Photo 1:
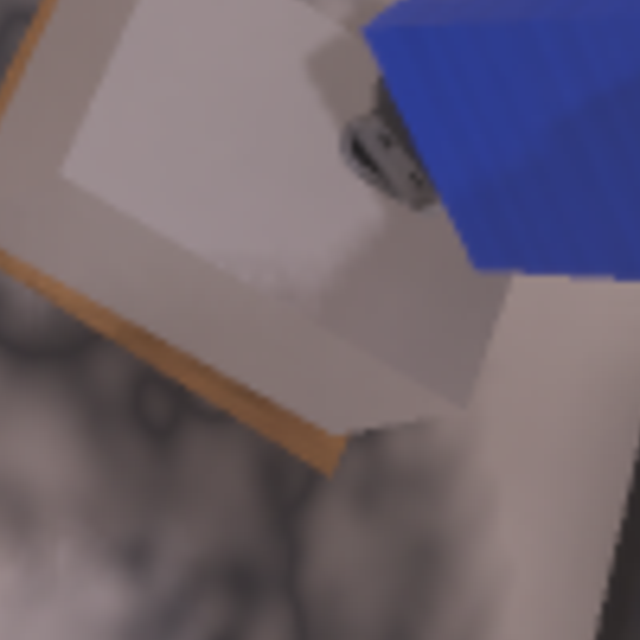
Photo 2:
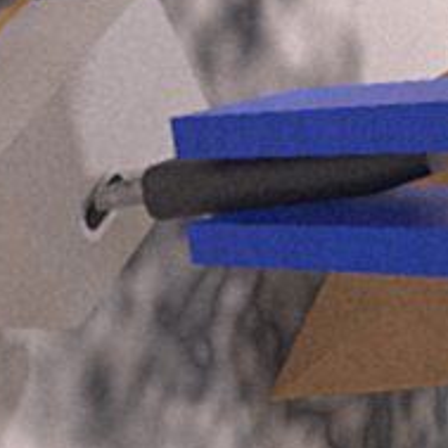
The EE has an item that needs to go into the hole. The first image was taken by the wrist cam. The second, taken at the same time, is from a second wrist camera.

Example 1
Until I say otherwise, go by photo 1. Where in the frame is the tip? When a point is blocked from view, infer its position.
(393,164)

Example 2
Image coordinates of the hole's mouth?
(397,167)

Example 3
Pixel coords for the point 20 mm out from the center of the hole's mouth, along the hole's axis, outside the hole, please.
(558,110)

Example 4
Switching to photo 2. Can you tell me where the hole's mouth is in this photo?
(104,201)

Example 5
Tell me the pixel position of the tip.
(111,195)

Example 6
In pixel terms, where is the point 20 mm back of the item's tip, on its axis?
(276,173)

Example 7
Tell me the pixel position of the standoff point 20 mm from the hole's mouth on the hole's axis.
(259,192)

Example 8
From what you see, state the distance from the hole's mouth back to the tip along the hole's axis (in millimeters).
0.7 mm

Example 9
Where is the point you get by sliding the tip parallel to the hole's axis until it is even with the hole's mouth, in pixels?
(107,195)

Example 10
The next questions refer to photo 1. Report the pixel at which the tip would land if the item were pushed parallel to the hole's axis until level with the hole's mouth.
(388,165)

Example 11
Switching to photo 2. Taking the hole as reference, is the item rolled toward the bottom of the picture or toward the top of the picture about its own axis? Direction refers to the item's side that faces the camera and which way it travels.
Up

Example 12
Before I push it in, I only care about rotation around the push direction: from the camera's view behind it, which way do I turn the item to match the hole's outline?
Counterclockwise

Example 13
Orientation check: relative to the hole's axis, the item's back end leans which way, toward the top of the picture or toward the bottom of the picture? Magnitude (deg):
Up, 4 degrees

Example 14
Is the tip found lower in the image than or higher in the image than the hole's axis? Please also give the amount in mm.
Higher, 0.7 mm

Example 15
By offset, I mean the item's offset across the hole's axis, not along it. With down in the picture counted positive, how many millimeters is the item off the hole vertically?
-0.7 mm

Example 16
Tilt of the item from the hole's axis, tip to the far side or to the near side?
Near side

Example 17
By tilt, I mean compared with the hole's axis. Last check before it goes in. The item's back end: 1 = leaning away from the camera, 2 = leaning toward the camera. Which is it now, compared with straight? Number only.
1
